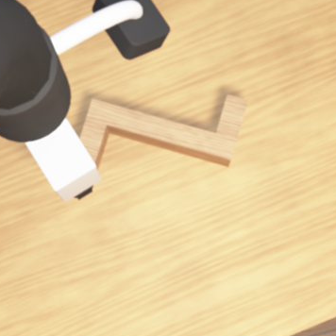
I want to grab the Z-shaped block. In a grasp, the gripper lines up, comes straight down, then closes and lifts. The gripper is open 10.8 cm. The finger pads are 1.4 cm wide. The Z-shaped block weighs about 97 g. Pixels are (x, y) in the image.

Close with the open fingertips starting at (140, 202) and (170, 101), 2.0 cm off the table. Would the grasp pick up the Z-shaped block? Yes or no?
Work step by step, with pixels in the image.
Way in: clear.
The fingers overlap it by 1.2 cm from their tips.
Width at the pads: 2.1 cm
Once gripped, the pads press on it head-on.
Weight: about 97 g
Center of mass: (161, 133), 0.1 cm horizontally from the middle of where it's gripped
The pads can hold that.
Answer: Yes
